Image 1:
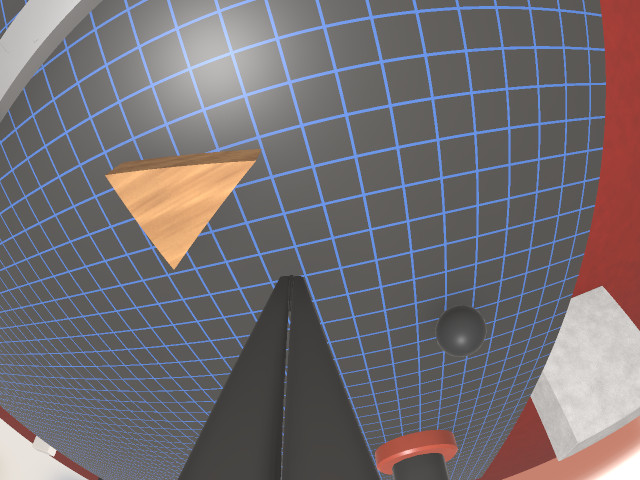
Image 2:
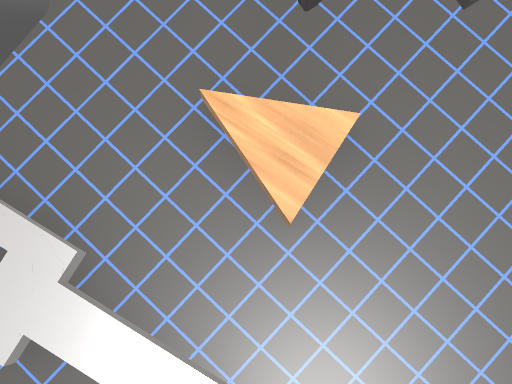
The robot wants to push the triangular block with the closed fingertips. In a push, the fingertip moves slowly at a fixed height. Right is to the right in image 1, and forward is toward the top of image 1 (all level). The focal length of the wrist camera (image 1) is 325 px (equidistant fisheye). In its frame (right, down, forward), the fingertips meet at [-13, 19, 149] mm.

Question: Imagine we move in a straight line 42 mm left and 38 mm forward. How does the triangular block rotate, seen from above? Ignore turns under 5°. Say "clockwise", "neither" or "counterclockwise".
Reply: neither
